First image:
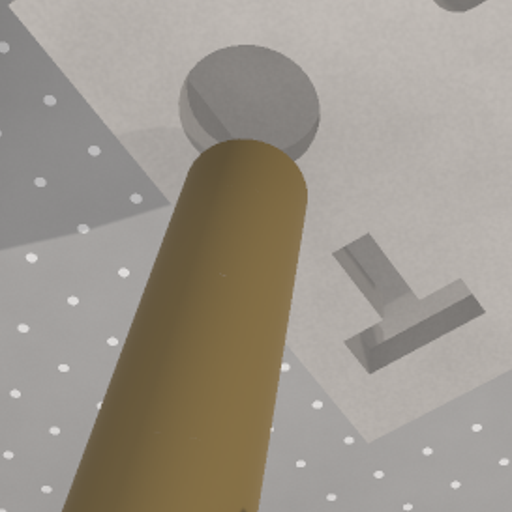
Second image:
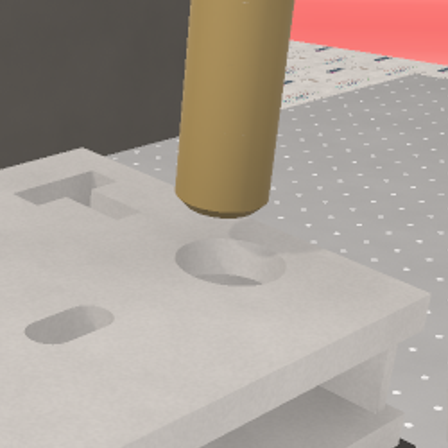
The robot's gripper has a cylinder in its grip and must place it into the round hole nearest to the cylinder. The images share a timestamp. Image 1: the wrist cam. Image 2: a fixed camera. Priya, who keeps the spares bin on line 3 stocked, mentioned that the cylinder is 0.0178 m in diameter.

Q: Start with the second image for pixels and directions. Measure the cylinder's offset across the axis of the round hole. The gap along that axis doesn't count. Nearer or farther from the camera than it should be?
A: farther
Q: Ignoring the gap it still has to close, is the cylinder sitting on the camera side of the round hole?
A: No
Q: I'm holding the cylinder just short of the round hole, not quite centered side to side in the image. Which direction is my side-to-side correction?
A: Rightward.
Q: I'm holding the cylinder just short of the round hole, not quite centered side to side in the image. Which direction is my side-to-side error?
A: Leftward.
